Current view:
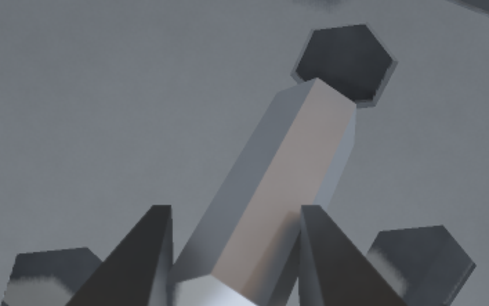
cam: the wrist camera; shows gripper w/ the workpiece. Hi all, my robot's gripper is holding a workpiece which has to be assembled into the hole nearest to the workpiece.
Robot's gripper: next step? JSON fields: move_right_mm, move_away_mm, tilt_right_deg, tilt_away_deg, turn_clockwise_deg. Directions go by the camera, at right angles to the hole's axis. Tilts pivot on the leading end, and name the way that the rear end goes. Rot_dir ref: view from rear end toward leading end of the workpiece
{"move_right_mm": 6.4, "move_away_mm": -0.2, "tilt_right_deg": 16, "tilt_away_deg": -1, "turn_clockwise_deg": 21}
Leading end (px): (315, 118)
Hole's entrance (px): (344, 68)
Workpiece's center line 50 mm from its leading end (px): (232, 281)
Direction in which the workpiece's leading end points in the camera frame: [0.32, -0.53, 0.78]
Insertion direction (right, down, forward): [0.06, -0.52, 0.85]
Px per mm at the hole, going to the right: 4.7
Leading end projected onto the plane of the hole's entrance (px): (314, 71)
